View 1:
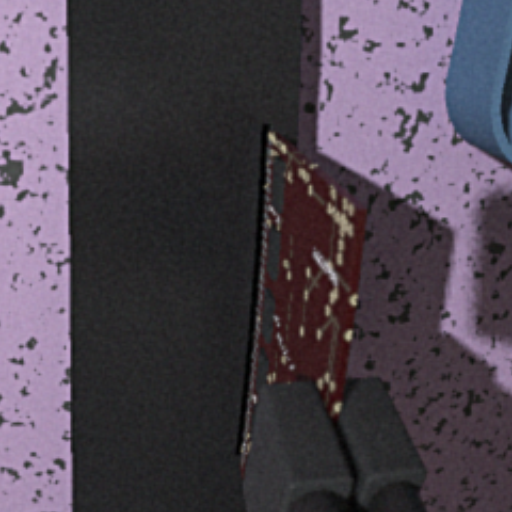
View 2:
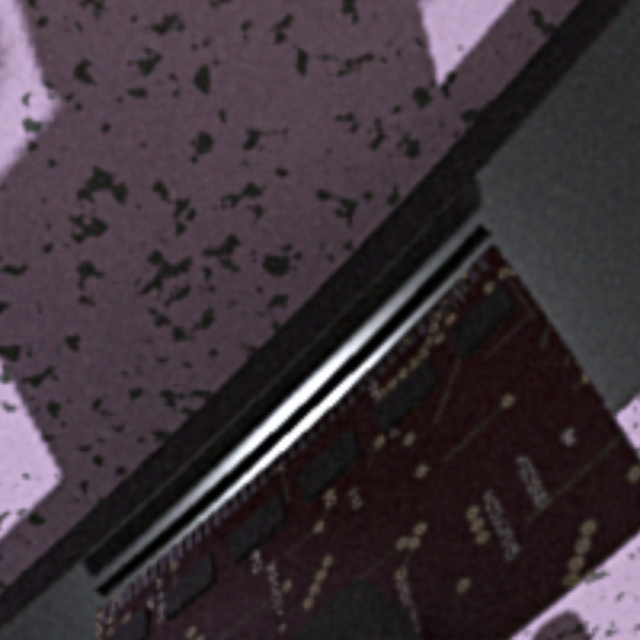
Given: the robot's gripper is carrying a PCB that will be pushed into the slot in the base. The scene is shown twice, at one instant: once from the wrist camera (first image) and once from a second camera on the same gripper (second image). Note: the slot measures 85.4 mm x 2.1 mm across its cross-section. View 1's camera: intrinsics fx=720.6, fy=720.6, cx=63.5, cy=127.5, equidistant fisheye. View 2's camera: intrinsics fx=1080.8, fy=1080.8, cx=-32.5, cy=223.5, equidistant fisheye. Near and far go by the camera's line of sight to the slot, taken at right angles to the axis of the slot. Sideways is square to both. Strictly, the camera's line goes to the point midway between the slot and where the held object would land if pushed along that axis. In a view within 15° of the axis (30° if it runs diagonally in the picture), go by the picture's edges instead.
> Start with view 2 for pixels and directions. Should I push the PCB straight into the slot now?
Yes. It's lined up and straight, so push it straight in.
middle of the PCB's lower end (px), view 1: (259, 317)
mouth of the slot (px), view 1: (255, 307)
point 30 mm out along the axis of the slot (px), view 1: (285, 371)
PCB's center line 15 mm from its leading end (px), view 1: (273, 348)
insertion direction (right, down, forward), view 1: [0.05, -0.18, 0.98]
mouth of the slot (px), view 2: (281, 432)
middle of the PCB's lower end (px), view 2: (285, 450)
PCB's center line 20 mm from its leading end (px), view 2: (304, 539)
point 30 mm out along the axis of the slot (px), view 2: (308, 564)
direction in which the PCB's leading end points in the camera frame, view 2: [0.12, -0.40, 0.91]
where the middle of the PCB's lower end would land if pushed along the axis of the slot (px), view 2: (281, 431)
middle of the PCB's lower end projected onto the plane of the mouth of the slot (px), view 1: (255, 308)
